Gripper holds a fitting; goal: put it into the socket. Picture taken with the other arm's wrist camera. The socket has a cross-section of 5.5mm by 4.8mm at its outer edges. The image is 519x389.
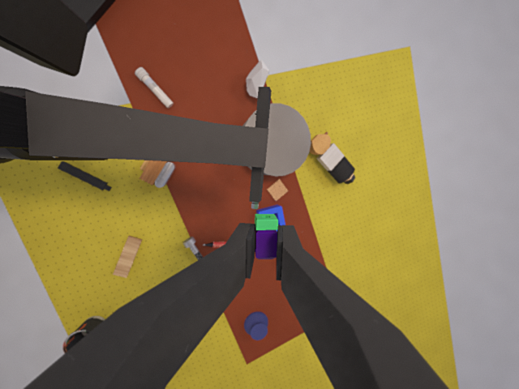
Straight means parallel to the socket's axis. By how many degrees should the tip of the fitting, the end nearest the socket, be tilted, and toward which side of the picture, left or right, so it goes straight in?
4° to the right
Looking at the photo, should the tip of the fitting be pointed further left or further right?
It should be pointed further right.
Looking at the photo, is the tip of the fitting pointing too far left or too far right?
It's pointing too far left.
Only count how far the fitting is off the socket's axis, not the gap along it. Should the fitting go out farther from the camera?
No
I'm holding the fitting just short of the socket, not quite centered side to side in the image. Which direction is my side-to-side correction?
Rightward.
